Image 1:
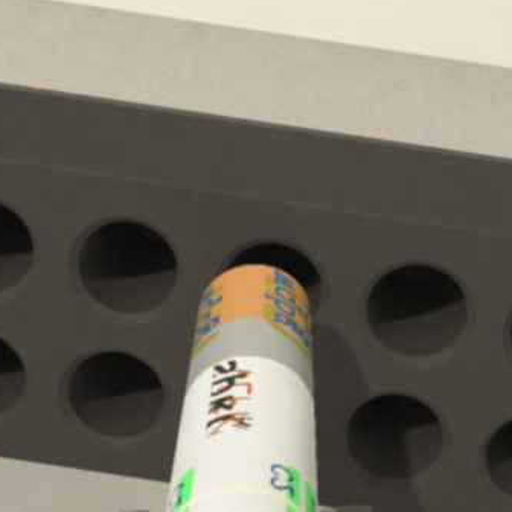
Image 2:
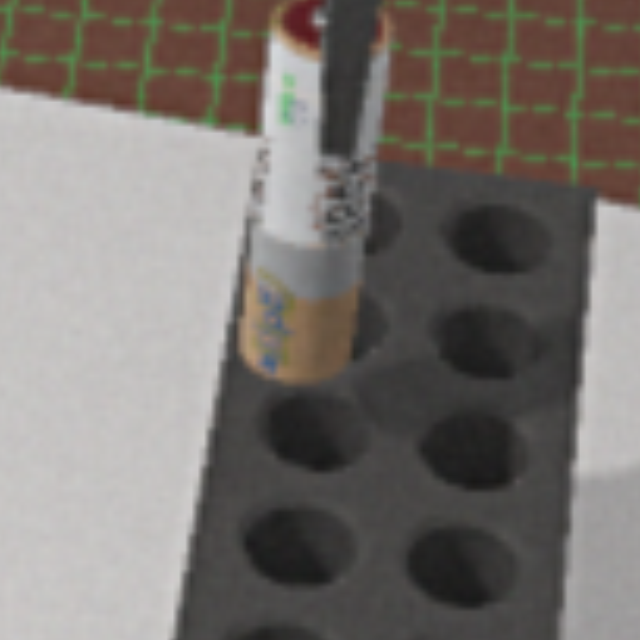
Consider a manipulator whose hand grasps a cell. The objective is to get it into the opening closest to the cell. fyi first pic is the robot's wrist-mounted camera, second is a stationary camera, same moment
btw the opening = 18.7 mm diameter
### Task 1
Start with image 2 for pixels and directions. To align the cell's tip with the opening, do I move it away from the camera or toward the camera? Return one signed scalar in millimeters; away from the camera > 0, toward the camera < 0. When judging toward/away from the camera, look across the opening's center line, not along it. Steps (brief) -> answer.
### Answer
Image 2: tip at [295, 349], opening at [319, 425]
Image 1: tip at [255, 313], opening at [271, 293]
Let g be the gap along the axis, d the offset away from image 2's camera, and s the offset to the right in image 2
s ≈ -5.2 mm
In image 2 it looks 12.2 mm out along the axis: 0.7 g + 0.71 d = 12.2
In image 1 it looks -1.7 mm across the axis (right is positive): 0.99 d + 0.15 s = -1.7
Solving: g = 18.4 mm, d = -0.9 mm
Final answer: 0.9

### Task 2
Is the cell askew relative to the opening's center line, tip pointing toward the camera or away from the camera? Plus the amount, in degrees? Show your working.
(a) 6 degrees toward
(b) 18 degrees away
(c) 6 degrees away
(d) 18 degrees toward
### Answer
If it were straight, the cell would be seen about 46° from end-on
It's seen about 52° from end-on
Its tail end leans 52 - 46 = 6° away from the camera, so its tip points toward the camera
Final answer: a

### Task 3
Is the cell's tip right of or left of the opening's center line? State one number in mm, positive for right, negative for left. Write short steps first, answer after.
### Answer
Tip at [295, 349], opening at [319, 425]
Gap along the axis ≈ 18.3 mm
Pushed straight in, it lands at [288, 426]
Its miss has a component of 30.8 px left
Scale that way ≈ 5.91 px/mm
Offset = 30.8 / 5.91 = 5.2 mm
Final answer: -5.2
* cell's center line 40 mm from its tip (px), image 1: [245, 465]
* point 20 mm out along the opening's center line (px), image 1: [257, 347]
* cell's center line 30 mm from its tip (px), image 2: [312, 204]
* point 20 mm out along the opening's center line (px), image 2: [327, 341]
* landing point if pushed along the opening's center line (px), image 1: [268, 266]
